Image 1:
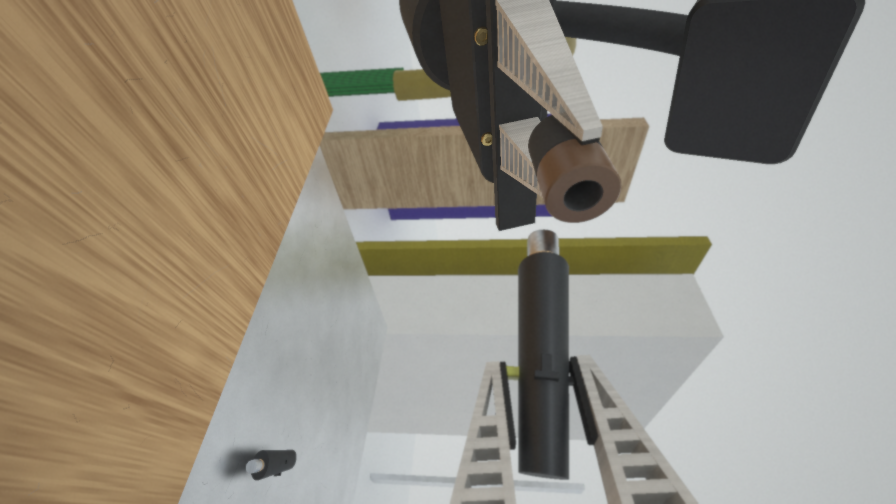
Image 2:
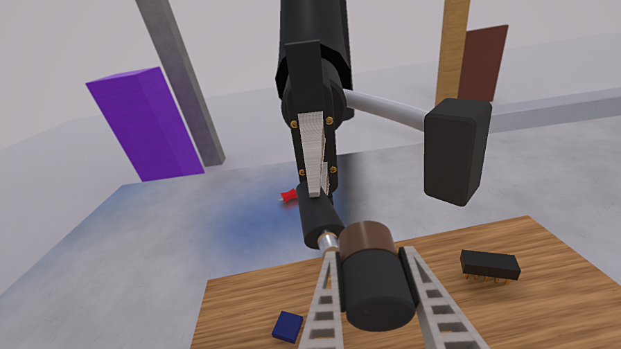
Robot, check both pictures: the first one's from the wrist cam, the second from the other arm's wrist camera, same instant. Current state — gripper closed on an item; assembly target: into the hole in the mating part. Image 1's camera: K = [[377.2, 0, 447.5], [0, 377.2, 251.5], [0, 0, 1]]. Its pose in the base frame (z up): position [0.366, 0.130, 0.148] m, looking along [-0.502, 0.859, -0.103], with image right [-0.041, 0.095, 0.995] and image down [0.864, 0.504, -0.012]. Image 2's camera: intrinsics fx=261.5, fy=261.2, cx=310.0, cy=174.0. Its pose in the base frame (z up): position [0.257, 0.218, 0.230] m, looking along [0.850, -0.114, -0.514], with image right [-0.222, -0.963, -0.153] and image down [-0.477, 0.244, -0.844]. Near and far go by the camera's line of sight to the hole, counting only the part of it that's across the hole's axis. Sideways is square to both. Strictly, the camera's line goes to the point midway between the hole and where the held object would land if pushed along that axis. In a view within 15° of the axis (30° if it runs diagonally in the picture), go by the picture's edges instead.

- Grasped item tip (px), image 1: (543, 237)
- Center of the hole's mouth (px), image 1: (583, 196)
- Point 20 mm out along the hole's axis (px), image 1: (612, 263)
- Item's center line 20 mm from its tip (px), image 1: (543, 315)
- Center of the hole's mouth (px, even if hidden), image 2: (364, 238)
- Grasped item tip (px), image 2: (332, 254)
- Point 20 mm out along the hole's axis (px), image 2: (355, 196)
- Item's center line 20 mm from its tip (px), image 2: (320, 220)
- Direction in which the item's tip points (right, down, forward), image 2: [0.17, 0.41, -0.90]
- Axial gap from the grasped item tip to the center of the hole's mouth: 1.0 mm
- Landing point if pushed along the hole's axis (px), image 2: (332, 257)
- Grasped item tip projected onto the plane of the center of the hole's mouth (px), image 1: (542, 234)

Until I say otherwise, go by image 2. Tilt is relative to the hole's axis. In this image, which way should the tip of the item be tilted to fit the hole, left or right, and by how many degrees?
Left, 12 degrees

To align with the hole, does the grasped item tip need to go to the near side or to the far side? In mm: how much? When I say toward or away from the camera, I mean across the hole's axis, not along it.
7.6 mm to the near side

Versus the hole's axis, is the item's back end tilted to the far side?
Yes

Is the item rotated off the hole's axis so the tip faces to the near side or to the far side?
Near side

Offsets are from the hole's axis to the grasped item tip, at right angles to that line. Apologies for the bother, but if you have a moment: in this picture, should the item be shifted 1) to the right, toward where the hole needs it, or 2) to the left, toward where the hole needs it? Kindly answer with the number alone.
1

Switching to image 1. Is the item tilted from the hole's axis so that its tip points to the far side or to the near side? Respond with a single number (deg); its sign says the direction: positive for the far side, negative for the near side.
-8
